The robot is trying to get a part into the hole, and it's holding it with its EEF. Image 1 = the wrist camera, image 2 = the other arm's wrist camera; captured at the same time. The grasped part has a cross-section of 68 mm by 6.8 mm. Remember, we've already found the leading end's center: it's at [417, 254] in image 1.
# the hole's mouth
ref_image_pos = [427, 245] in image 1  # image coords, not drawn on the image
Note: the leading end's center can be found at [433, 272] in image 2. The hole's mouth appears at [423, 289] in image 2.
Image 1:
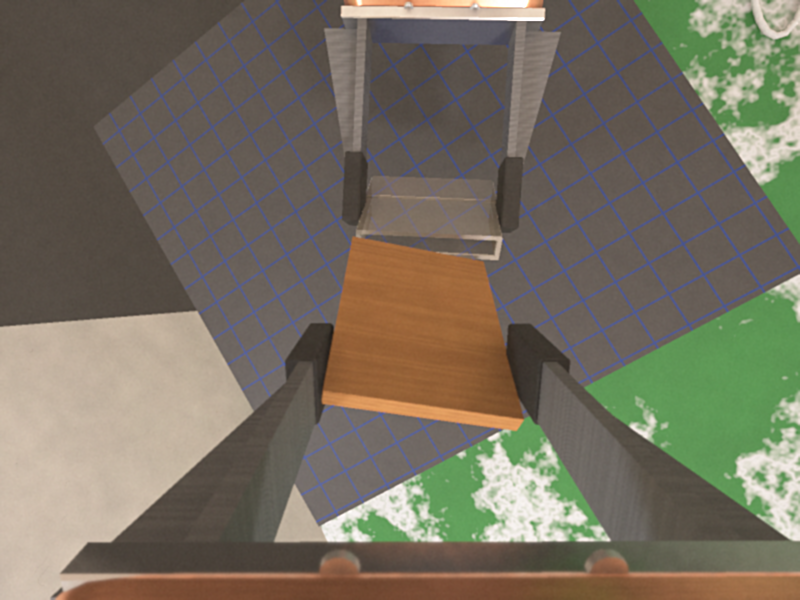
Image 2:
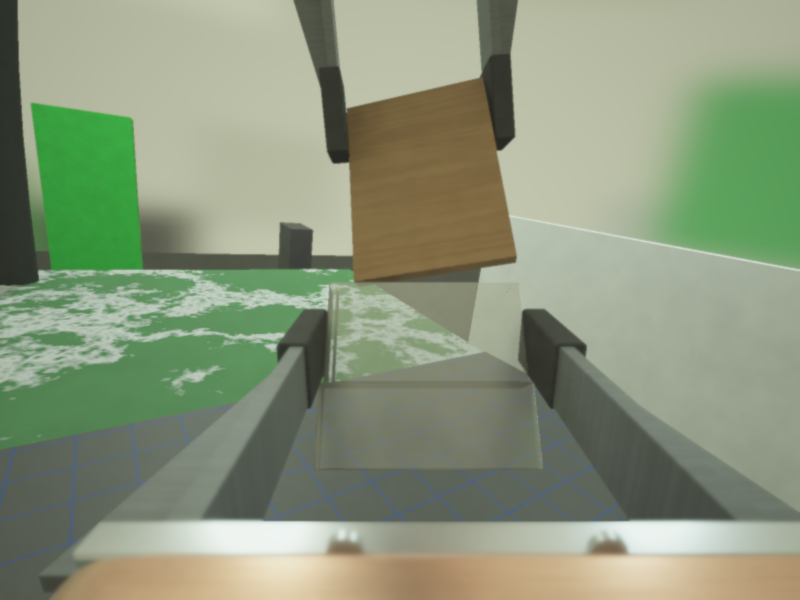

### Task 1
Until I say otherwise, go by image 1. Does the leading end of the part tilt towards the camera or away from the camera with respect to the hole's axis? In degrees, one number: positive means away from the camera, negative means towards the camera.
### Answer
0

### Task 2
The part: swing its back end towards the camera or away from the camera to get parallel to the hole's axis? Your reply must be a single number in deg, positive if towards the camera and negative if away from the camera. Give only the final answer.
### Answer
0

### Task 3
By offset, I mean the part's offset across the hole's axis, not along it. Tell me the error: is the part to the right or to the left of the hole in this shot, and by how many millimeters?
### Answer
To the left, 5 millimeters

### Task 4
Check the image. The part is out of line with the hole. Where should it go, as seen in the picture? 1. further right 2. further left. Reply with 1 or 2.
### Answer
1

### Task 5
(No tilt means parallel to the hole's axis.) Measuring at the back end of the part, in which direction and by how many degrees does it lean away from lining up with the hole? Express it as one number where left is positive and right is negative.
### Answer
-4°

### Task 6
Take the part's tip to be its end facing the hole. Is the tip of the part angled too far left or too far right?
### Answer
Too far left

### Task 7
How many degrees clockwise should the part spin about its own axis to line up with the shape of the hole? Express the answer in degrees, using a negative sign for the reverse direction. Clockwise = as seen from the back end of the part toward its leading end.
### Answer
-12

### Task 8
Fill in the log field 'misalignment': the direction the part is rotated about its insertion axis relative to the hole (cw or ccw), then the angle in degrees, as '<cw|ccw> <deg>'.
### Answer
cw 12

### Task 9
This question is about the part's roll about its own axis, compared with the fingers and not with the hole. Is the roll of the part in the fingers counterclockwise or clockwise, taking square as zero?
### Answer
clockwise
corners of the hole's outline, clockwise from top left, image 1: [361, 234], [496, 241], [494, 255], [361, 248]
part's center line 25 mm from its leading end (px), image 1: [418, 283]
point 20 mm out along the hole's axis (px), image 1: [426, 266]
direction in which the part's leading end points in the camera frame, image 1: [0.01, -0.64, 0.77]
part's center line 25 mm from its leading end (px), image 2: [427, 220]
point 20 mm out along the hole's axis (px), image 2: [422, 245]
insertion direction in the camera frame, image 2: [0.00, 0.94, -0.34]
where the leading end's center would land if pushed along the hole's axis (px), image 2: [434, 290]
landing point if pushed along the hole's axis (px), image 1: [418, 246]
